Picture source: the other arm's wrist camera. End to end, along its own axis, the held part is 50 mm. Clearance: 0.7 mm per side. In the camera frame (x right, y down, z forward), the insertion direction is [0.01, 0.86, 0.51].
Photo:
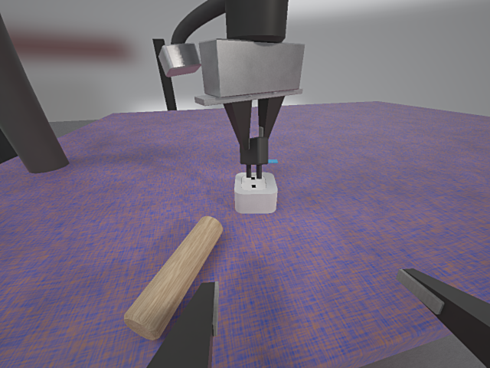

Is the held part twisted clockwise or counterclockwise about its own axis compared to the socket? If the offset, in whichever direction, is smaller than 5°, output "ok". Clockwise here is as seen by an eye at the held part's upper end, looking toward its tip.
counterclockwise
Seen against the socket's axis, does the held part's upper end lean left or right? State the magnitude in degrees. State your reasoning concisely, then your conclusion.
Tip at (253, 178)
50 mm back along its center line: (253, 138)
If it were straight, that would be at (254, 140)
The difference has a component of 1.2 px left
At about 0.82 px/mm, that's 1.2 / 0.82 = 1.5 mm
Its upper end leans asin(1.5 / 50) = 2° that way, so its tip points right
So: 2° left
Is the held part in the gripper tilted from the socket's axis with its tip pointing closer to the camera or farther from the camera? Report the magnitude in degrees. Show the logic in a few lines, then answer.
If it were straight, the held part would be seen about 62° from end-on
It's seen about 84° from end-on
Its upper end leans 84 - 62 = 22° farther from the camera, so its tip points closer to the camera
So: 22° closer
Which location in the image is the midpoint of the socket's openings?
(253, 182)
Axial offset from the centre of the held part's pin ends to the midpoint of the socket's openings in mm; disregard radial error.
8.4 mm
